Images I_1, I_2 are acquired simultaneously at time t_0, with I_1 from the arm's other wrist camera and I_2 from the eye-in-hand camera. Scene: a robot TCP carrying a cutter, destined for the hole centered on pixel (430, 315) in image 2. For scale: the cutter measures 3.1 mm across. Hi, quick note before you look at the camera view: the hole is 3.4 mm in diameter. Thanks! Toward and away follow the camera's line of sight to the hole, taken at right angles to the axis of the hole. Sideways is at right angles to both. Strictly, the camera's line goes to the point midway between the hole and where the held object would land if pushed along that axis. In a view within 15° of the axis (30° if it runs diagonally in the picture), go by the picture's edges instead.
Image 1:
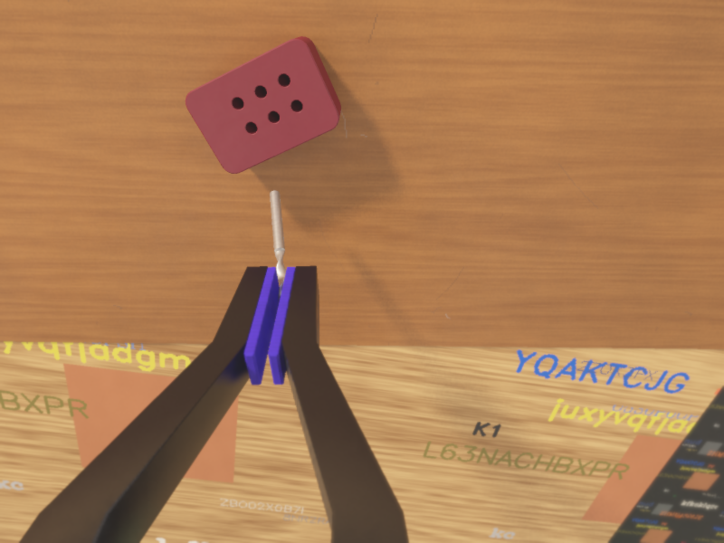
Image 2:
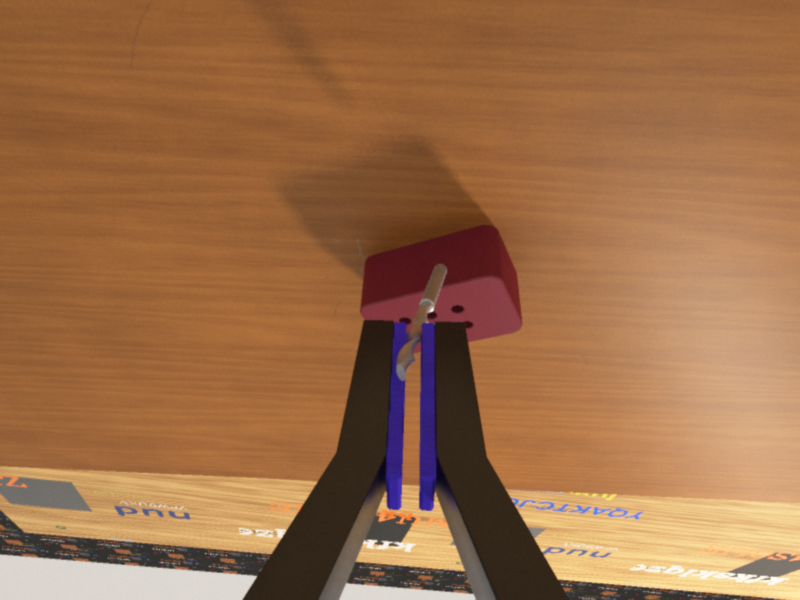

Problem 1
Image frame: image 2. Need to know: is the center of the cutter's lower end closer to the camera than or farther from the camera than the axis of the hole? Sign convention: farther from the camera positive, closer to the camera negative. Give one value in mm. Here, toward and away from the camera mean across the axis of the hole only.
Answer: -22

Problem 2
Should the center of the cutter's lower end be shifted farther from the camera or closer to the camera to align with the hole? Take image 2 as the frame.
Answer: Farther

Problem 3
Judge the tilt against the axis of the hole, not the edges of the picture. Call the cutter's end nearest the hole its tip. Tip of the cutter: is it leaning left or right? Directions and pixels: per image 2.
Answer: Right.

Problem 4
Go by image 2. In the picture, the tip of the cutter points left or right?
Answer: right

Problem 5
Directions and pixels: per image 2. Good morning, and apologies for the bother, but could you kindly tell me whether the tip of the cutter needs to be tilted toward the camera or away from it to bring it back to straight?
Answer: Toward

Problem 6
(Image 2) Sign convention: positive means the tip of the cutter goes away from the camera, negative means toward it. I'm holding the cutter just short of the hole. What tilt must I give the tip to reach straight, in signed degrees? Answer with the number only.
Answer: -29.4
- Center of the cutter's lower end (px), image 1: (274, 193)
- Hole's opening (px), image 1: (273, 117)
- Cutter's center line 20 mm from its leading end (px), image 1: (279, 245)
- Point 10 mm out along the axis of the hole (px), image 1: (267, 124)
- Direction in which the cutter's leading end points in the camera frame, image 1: [-0.16, -0.84, 0.52]
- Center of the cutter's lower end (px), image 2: (440, 269)
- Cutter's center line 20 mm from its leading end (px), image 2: (428, 302)
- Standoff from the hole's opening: 3 mm
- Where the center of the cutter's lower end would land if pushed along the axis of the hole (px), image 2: (440, 260)
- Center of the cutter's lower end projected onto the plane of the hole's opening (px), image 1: (276, 190)
